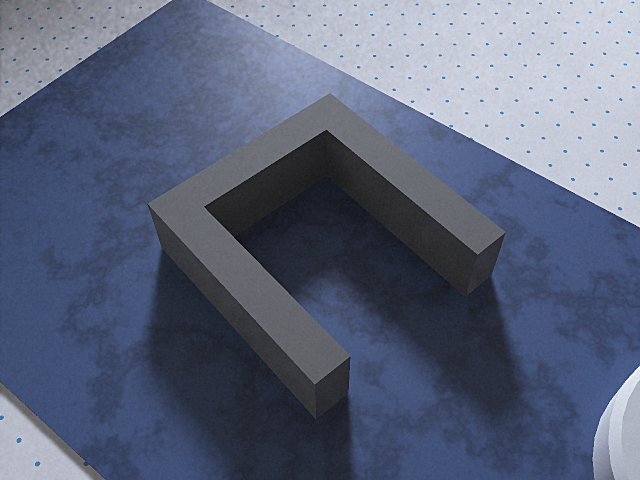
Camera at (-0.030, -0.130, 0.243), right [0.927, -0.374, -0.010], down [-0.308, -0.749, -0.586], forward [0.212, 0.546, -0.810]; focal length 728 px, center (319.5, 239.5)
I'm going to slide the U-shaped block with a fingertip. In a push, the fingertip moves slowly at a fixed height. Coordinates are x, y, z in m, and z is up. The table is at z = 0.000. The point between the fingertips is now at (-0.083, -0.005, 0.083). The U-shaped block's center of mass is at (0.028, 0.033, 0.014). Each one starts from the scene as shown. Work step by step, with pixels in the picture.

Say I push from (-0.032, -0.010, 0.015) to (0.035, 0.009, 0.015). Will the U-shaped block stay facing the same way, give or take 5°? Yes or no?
Center of mass: (307, 225)
Path: (190, 370) to (346, 265)
Looking along the push, its line passes 0.025 m right of the center of mass.
Pushing on the right turns it counterclockwise.
Answer: No

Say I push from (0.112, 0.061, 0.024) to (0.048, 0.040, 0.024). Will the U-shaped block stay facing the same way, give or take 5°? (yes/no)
Center of mass: (307, 225)
Path: (464, 103) to (347, 182)
The line of the push goes through the center of mass.
That leaves almost no lever to turn it.
Answer: yes
